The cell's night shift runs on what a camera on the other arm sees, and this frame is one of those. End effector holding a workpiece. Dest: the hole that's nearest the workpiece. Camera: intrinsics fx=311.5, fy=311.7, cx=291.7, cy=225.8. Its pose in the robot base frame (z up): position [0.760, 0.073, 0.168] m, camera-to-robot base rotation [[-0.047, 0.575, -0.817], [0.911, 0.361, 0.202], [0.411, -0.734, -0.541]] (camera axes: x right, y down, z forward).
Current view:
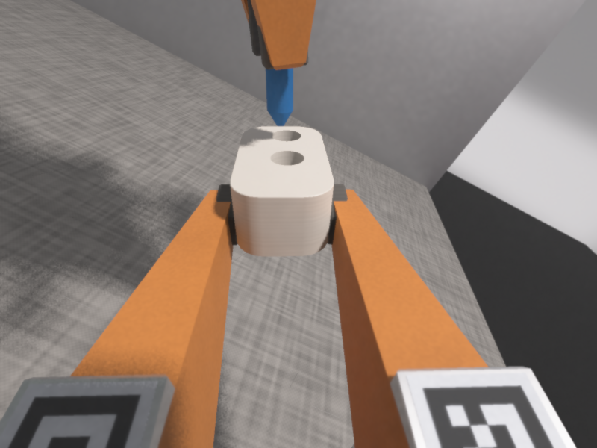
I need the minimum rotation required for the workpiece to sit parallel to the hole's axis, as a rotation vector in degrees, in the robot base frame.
[-1, 2, 1]
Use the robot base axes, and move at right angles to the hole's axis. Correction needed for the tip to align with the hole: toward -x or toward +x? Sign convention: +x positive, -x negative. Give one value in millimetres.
-3.4
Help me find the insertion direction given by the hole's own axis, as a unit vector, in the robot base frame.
[-0.03, 0.40, -0.92]
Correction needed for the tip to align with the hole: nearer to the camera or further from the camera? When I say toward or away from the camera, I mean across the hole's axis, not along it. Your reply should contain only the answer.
further
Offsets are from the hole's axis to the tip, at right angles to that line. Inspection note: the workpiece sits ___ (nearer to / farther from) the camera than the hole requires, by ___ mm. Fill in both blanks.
Nearer to, 3.3 mm
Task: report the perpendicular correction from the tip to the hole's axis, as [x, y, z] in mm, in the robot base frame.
[-3.4, 1.4, 0.7]
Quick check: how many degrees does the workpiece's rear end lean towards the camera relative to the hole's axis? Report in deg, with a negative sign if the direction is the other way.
-2
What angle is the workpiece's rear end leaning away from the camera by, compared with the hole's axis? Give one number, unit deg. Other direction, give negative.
2
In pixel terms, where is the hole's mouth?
(286, 135)
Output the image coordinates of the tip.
(280, 125)
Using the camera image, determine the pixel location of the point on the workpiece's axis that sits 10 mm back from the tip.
(279, 89)
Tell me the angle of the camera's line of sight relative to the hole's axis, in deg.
69
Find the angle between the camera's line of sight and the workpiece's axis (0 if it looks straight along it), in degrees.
73
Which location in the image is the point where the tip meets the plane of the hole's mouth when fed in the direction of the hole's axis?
(280, 139)
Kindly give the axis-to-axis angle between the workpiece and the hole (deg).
2
